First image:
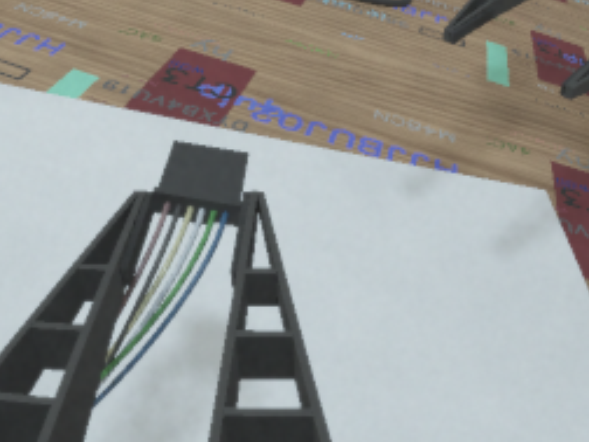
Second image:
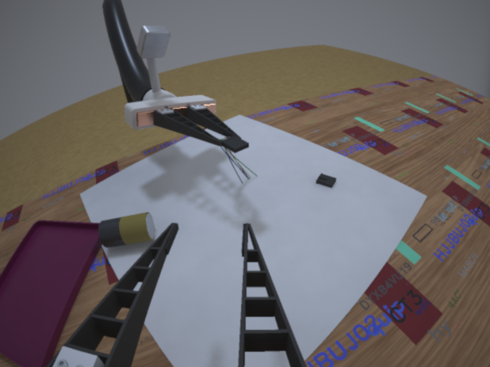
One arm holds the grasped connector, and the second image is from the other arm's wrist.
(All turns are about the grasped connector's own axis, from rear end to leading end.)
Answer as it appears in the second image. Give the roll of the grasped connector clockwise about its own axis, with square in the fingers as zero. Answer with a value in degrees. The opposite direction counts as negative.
-11
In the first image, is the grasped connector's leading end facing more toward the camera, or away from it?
away
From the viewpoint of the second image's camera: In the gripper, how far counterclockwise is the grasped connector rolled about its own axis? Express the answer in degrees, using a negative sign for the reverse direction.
11
